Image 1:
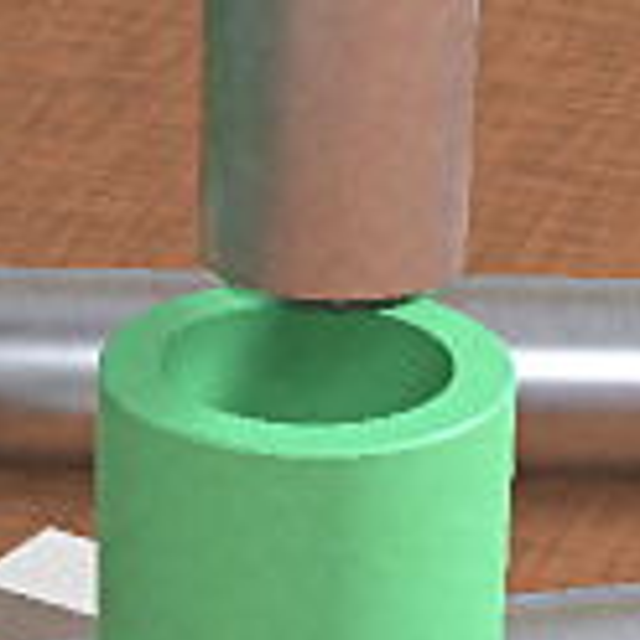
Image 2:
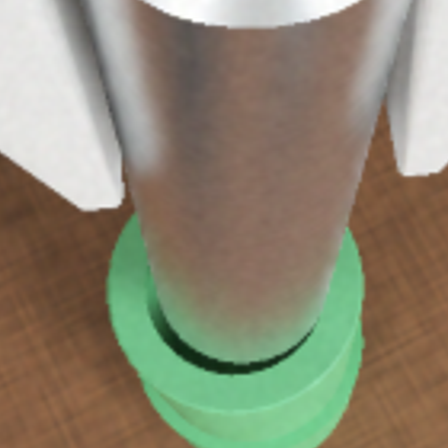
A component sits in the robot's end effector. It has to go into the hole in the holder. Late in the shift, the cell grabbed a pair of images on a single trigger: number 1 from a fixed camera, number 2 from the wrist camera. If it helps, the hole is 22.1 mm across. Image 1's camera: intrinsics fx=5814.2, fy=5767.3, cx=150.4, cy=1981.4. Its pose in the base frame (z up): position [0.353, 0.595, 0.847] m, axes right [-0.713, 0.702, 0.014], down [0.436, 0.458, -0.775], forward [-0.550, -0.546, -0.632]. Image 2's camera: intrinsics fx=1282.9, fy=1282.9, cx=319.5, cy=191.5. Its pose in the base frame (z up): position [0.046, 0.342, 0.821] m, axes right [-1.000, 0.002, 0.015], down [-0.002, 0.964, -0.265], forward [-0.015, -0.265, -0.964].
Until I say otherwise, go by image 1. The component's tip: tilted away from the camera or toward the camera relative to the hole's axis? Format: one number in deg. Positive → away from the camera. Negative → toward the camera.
-4
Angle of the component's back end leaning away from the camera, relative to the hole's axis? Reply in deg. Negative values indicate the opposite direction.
4
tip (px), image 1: (330, 274)
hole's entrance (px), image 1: (307, 363)
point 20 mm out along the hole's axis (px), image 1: (316, 102)
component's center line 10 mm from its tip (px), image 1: (335, 140)
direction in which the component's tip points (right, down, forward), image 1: [-0.02, 0.81, 0.58]
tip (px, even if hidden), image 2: (242, 280)
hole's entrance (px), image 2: (235, 284)
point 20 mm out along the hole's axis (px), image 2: (226, 248)
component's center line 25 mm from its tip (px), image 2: (243, 218)
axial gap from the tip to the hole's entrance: 6.9 mm
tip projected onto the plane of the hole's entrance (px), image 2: (245, 291)
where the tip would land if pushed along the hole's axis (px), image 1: (327, 362)
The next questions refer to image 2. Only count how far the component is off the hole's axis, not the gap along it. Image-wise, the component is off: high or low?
Low
